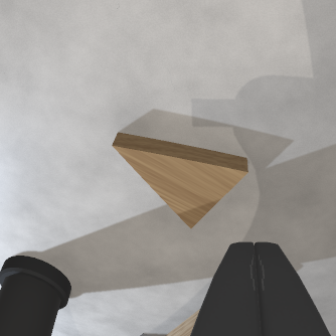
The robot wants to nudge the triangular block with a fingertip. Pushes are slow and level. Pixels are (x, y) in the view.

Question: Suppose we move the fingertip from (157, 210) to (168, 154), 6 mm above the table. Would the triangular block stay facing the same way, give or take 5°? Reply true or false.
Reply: false
